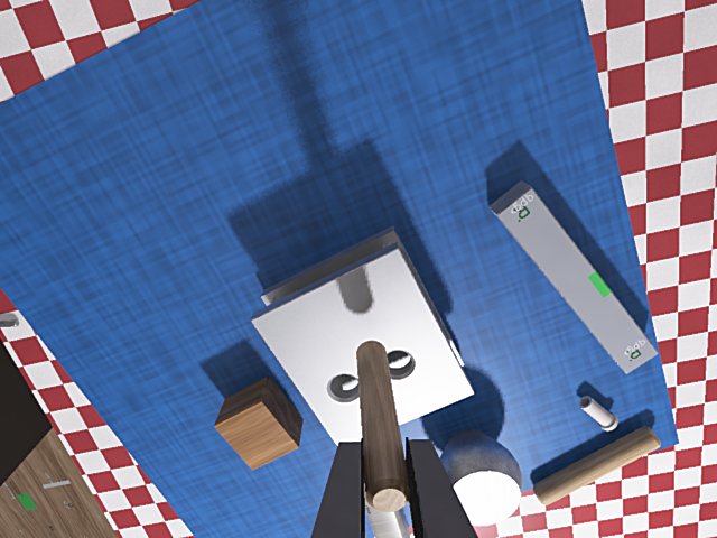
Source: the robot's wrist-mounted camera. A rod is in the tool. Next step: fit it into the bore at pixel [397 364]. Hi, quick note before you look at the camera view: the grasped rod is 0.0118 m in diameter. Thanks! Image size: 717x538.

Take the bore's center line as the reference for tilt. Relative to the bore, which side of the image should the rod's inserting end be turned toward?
Right
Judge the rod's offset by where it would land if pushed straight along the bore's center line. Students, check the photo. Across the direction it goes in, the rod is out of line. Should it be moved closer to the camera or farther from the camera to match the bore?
Farther
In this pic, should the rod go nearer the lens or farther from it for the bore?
Farther
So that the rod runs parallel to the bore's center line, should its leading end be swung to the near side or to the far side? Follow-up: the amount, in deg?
Far side, 1.3 degrees
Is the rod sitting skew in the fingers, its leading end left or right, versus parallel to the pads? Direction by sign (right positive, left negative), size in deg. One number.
-2.3
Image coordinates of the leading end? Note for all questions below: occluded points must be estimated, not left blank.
x=370, y=350
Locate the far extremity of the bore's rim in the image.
x=398, y=377
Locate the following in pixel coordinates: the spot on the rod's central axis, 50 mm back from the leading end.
x=382, y=443
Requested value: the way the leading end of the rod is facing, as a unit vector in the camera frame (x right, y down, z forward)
[-0.05, -0.39, 0.92]
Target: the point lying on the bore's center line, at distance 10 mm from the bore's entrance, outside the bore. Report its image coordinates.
x=399, y=378
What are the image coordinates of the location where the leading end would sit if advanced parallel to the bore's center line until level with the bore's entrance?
x=370, y=335
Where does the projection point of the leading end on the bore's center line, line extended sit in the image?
x=399, y=381
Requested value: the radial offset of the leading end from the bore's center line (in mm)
18.4 mm
